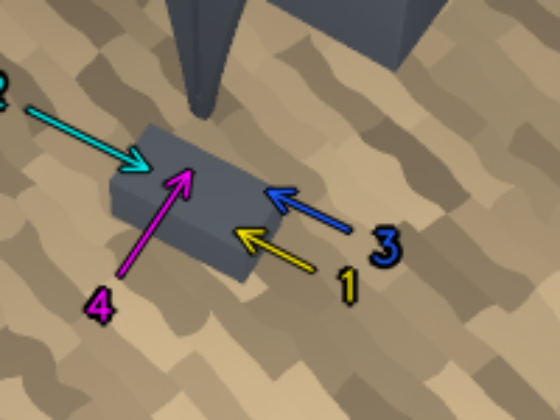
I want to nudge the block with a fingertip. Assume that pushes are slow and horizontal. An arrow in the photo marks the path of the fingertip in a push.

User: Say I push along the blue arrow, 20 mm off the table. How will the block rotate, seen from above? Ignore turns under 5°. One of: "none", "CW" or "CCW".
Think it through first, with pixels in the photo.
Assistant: The push goes from [348, 230] to [269, 191].
In the photo, it goes mostly left.
The center of mass is at [196, 203]. Projected to the push's height, it's at [196, 191].
The push's line passes above the center of mass.
Pushing left, above the center of mass, turns it counterclockwise.
Answer: CCW
